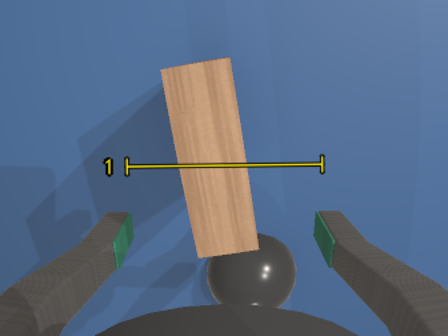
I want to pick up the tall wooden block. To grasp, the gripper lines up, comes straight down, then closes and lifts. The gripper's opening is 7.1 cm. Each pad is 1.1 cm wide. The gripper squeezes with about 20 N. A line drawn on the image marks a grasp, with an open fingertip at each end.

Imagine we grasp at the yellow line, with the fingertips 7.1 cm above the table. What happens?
It's held firmly, and lifts cleanly.
